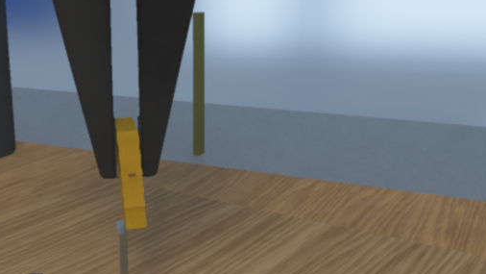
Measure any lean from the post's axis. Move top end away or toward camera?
away

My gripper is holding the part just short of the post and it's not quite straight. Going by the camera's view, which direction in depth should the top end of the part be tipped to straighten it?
Away from the camera

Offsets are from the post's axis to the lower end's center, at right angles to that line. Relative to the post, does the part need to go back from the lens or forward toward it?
Forward toward the lens, 1.8 mm.

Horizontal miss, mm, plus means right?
5.1 mm

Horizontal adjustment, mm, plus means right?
-5.1 mm

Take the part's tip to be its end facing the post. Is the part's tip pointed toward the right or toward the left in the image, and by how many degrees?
Toward the right, 4°

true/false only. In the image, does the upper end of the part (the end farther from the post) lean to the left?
true
